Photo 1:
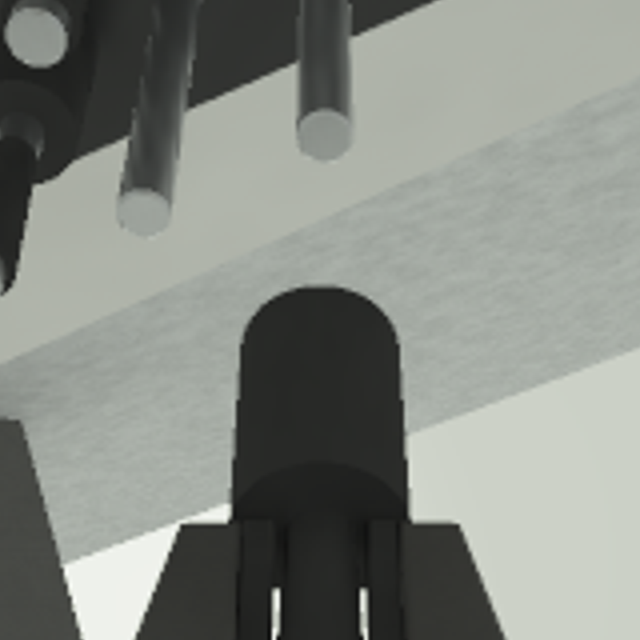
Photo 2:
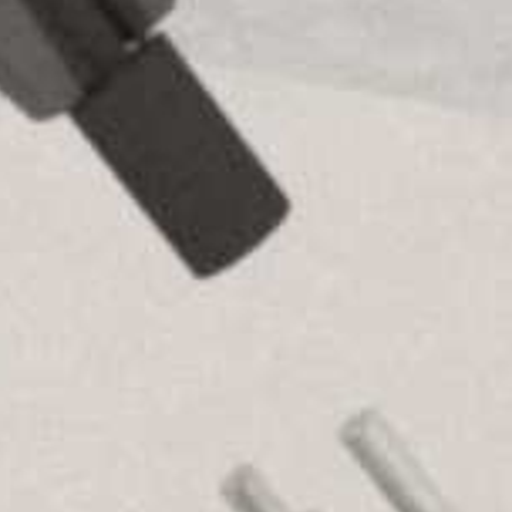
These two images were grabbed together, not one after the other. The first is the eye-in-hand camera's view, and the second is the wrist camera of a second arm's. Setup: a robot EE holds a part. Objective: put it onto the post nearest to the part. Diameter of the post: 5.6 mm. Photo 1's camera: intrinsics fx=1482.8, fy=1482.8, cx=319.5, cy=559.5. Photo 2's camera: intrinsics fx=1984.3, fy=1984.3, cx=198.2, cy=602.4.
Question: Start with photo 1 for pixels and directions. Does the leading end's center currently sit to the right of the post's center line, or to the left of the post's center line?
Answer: left
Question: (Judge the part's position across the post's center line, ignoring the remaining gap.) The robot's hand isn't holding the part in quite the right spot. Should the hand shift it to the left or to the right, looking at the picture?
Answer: It should shift it to the right.
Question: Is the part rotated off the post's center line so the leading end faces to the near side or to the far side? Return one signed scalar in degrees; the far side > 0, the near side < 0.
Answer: 0
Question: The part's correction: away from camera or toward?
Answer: Toward the camera.
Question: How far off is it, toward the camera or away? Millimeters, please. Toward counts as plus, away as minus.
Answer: -6.0 mm
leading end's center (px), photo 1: (319, 351)
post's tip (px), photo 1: (325, 138)
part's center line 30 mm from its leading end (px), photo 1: (319, 592)
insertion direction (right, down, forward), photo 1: [0.00, -0.68, 0.73]
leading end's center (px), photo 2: (244, 241)
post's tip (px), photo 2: (355, 421)
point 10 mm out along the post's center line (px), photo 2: (306, 357)
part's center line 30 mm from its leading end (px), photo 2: (76, 22)
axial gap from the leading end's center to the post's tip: 27.0 mm
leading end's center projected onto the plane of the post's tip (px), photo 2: (381, 421)
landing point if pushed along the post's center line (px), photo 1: (319, 194)
